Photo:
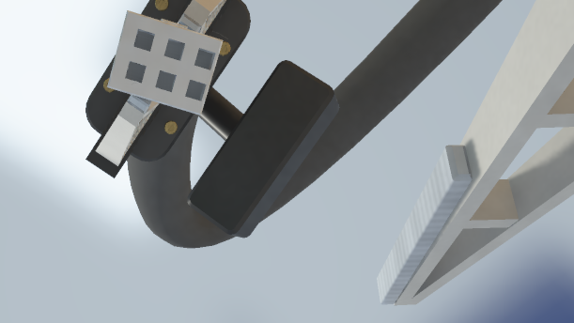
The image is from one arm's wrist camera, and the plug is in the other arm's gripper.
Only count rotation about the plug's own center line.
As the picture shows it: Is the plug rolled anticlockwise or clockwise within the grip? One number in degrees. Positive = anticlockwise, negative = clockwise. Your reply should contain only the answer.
18
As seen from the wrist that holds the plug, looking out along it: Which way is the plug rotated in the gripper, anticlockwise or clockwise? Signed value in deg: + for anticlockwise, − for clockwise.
-18
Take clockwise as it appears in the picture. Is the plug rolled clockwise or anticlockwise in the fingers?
Anticlockwise
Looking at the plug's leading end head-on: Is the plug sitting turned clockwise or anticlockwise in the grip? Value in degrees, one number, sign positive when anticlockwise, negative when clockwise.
18
